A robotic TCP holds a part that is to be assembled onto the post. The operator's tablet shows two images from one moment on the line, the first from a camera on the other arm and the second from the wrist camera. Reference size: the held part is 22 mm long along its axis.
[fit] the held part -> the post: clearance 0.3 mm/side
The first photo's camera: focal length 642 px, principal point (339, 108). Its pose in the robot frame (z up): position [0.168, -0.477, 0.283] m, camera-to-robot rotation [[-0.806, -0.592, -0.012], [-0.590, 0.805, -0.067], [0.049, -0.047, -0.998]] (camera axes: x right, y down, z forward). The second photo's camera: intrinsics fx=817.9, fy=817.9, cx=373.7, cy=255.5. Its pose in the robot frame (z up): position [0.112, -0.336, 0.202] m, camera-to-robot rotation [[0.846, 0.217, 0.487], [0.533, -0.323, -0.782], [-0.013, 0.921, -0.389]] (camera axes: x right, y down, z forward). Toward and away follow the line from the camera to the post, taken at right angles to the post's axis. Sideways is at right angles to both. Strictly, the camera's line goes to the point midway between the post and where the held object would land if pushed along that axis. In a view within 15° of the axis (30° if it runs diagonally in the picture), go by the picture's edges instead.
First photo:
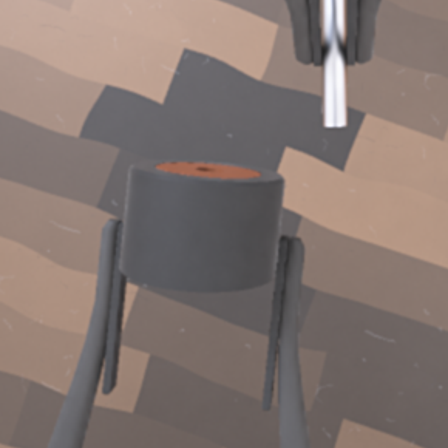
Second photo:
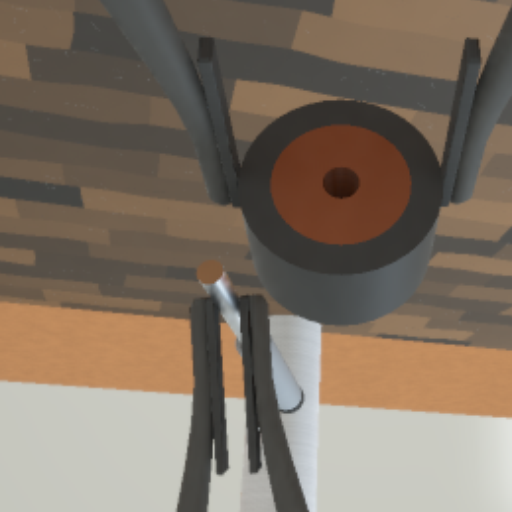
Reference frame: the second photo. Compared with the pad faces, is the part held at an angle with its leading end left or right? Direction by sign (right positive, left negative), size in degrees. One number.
0
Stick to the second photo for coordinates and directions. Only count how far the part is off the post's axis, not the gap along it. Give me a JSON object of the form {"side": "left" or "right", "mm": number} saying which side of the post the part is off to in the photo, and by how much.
{"side": "right", "mm": 25.3}
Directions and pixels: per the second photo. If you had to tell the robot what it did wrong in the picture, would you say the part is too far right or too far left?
I'd say it's too far right.
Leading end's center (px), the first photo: (209, 169)
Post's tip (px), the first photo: (335, 125)
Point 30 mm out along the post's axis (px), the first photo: (336, 262)
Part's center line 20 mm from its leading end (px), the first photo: (200, 260)
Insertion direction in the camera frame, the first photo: [-0.01, -1.00, -0.01]
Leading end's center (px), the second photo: (341, 244)
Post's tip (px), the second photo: (209, 272)
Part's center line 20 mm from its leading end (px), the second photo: (341, 187)
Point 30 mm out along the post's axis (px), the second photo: (162, 195)
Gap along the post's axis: 9.3 mm
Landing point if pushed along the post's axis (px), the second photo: (347, 265)
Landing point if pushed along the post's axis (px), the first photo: (208, 127)
